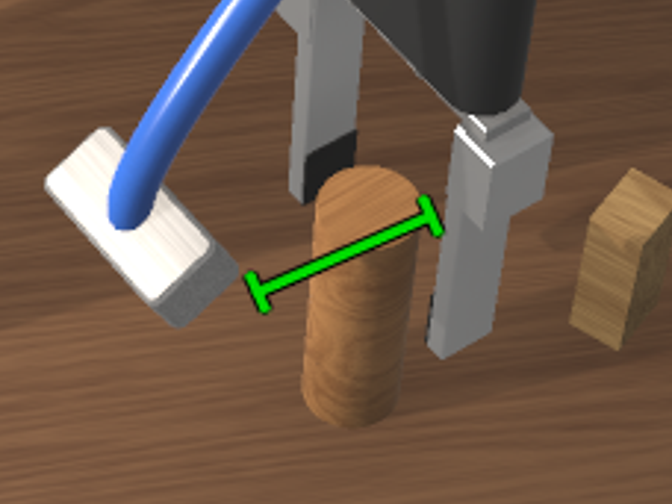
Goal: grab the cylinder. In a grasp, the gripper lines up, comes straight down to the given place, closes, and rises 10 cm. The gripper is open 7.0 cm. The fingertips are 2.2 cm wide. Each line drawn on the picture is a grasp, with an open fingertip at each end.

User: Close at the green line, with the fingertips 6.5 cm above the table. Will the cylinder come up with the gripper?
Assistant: Yes
